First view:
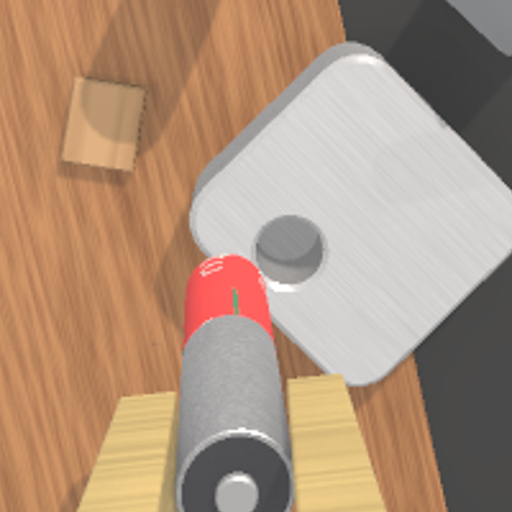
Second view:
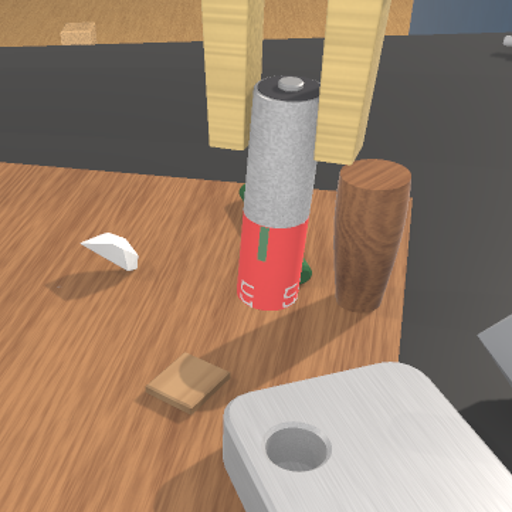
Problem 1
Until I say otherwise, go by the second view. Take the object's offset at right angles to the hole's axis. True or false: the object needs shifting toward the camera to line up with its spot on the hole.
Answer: True

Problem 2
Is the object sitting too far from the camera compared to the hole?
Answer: Yes

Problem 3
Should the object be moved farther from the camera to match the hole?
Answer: No

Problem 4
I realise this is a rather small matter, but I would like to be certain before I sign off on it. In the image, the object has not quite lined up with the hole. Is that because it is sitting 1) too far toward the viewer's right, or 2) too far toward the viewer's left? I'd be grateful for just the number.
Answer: 2

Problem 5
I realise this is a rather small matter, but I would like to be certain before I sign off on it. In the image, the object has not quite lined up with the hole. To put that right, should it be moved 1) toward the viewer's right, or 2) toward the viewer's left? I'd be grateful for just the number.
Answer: 1

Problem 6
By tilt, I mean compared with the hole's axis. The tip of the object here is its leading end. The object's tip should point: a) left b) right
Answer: b

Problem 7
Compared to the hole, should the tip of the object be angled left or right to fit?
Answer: Right.

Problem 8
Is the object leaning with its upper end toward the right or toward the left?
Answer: Its upper end is leaning toward the right.
